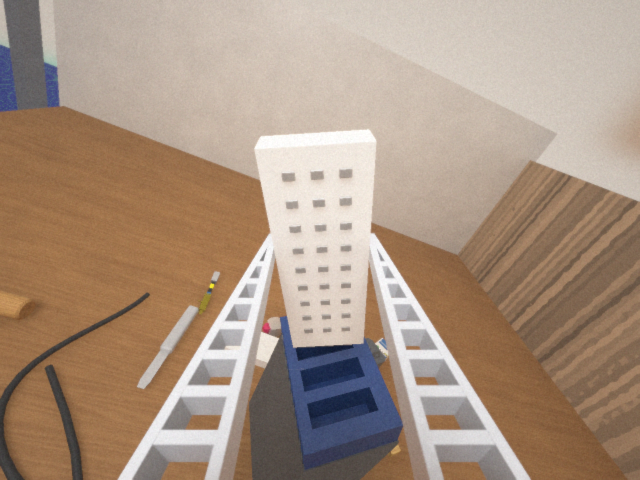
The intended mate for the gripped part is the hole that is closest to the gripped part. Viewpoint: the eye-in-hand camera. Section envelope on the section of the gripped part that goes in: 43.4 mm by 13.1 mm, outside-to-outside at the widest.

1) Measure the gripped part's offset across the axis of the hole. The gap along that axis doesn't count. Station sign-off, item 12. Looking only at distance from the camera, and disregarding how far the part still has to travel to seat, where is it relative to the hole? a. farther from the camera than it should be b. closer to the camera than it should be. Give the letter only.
b
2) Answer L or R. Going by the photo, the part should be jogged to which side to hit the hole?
R
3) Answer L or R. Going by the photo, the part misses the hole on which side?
L
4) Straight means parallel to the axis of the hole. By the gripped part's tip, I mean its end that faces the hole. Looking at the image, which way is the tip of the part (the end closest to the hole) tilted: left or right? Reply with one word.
right
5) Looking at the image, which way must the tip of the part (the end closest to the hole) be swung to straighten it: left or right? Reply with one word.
left
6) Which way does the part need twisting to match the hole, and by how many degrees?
Counterclockwise, 13°
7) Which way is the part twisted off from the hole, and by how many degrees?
Clockwise, 13°
